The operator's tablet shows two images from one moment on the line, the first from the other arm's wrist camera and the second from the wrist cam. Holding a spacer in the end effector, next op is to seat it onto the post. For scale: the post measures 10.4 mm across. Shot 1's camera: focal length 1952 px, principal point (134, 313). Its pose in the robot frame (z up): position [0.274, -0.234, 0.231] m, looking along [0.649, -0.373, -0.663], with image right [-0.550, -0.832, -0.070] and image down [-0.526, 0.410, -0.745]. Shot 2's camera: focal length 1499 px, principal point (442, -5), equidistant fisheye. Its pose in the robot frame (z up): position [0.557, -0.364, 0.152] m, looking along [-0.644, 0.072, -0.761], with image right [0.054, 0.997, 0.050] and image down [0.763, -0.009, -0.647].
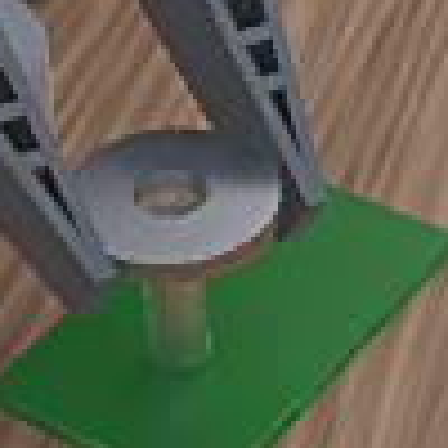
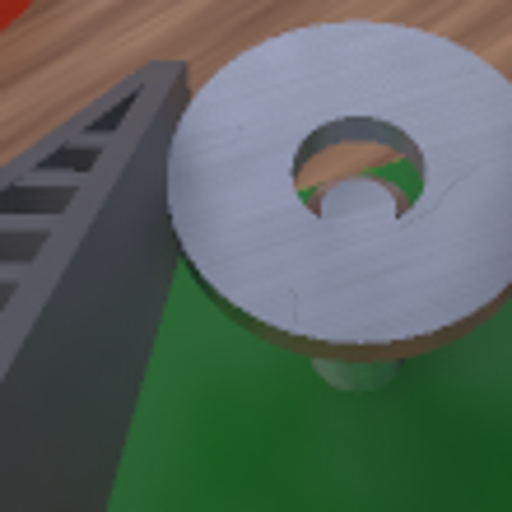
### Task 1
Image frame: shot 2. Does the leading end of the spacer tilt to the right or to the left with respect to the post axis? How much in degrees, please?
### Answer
0 deg

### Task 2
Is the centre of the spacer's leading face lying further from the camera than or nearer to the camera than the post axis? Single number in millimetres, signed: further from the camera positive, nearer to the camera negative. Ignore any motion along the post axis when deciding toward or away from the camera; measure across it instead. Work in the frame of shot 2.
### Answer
0.8
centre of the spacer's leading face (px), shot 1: (171, 213)
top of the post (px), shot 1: (169, 217)
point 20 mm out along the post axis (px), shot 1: (162, 116)
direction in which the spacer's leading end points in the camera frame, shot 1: [0.07, 0.75, 0.66]
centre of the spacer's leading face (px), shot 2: (358, 194)
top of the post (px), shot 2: (358, 210)
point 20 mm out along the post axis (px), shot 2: (359, 80)
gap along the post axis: 1.4 mm
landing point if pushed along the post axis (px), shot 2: (358, 203)
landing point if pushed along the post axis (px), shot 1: (172, 220)

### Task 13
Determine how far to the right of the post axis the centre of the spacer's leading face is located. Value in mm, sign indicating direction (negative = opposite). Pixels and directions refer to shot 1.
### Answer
0.4

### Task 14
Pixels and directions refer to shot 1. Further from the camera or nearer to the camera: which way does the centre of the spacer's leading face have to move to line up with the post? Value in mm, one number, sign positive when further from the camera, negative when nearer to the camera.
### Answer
0.7
